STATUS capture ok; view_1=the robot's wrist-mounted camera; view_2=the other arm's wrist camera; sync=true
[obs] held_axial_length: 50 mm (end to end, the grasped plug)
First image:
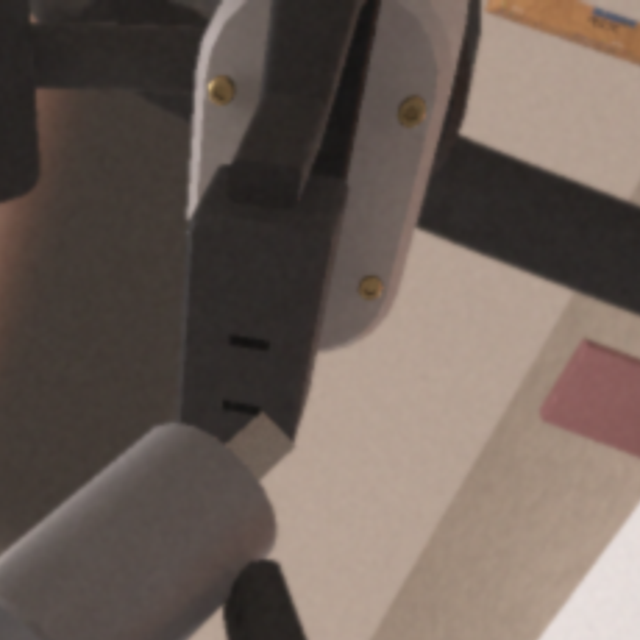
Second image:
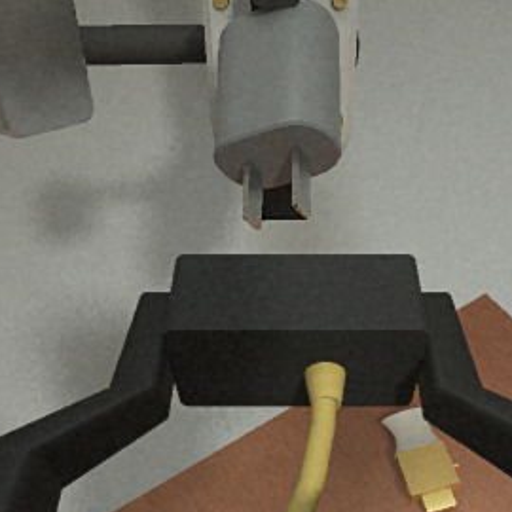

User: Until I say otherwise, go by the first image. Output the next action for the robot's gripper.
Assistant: Tilt the grasped plug's back end 21 degrees right and 4 degrees closer to the camera, pivoting on its tip. Twist it 27 degrees counterclockwise, as seen from its back end. Move the grasped plug 6 mm left and 10 mm farther from the camera. Then push it straight in.

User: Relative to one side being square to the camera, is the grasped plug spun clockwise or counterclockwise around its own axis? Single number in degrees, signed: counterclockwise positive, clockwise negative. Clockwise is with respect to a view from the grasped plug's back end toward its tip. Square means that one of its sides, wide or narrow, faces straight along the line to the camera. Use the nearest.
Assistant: 3

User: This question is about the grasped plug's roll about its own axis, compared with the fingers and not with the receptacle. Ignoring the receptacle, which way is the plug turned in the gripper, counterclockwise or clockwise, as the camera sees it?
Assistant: It's turned clockwise in the gripper.

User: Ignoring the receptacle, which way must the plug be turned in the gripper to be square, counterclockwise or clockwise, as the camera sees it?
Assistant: It must be turned counterclockwise in the gripper.
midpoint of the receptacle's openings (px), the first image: (244, 376)
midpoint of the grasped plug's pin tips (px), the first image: (254, 455)
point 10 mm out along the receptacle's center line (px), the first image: (231, 412)
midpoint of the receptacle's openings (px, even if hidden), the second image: (322, 296)
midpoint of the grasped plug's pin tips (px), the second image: (276, 218)
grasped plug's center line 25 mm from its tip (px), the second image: (277, 124)
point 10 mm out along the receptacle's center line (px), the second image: (320, 259)
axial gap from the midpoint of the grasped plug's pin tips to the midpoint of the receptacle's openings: 31 mm
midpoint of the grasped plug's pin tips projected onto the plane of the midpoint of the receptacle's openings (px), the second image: (273, 322)
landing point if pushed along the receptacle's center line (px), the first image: (296, 334)
